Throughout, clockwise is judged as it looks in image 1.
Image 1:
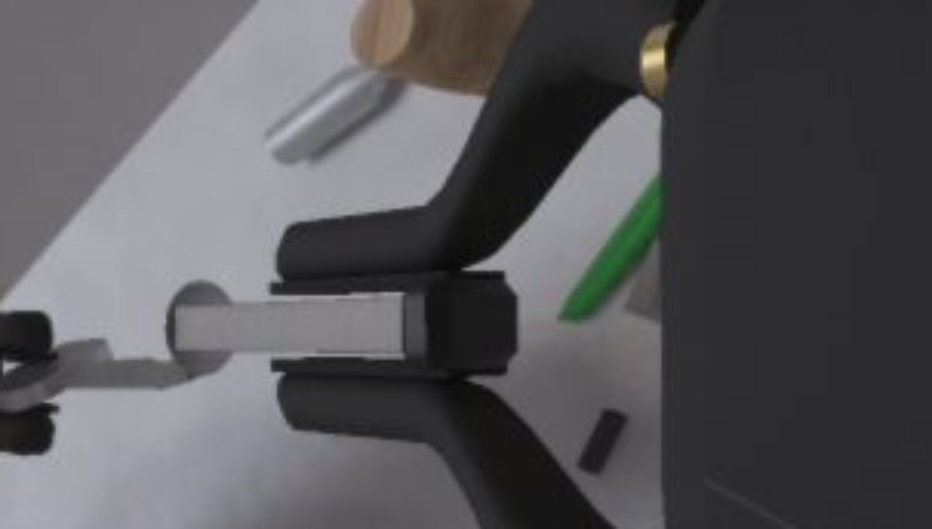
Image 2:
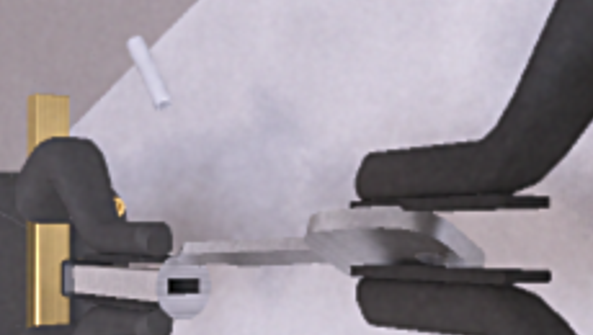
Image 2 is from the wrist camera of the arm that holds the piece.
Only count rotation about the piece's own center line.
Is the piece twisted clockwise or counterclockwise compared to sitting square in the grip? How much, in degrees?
counterclockwise, 26 deg
